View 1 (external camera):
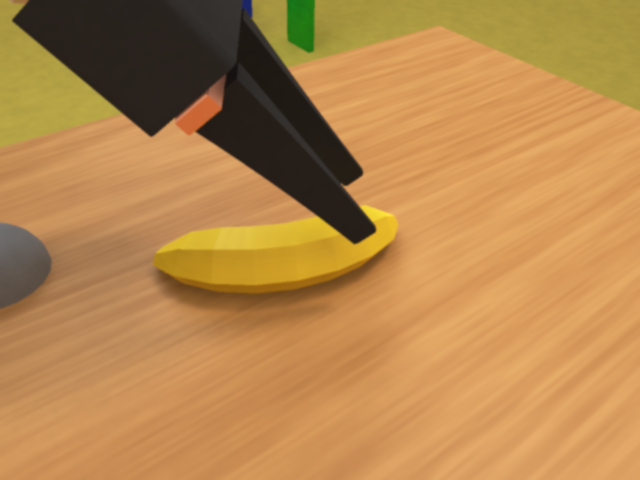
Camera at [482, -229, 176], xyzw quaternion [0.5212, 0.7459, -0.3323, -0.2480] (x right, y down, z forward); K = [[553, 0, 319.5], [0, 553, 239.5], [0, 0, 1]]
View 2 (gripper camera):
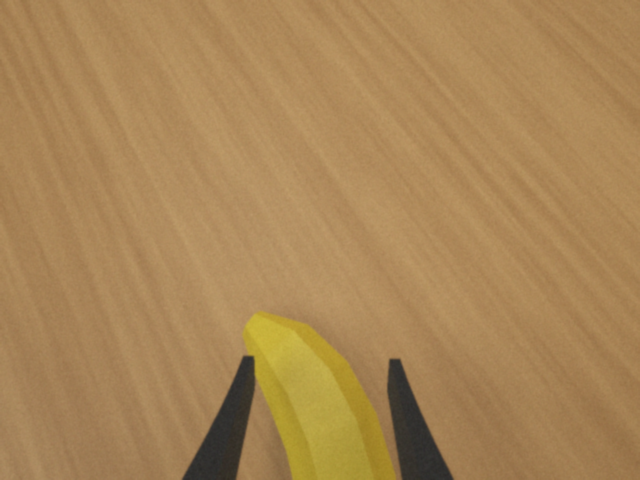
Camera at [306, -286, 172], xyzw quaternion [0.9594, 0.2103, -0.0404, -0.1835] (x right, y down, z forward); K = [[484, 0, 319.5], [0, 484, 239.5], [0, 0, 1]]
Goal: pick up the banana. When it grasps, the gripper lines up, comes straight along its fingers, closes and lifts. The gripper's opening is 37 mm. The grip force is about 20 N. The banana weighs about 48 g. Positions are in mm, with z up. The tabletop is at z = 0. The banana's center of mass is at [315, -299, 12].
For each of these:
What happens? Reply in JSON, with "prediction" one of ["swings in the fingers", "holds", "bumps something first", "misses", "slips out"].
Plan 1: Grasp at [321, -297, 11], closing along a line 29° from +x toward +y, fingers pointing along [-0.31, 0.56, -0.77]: {"prediction": "holds"}
